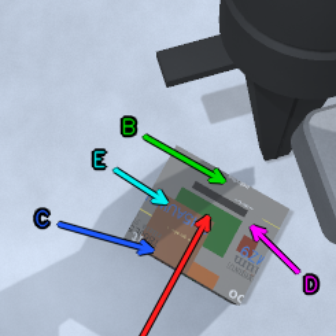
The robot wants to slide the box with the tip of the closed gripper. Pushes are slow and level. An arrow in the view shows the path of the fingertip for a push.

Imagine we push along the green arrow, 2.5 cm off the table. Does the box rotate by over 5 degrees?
Yes
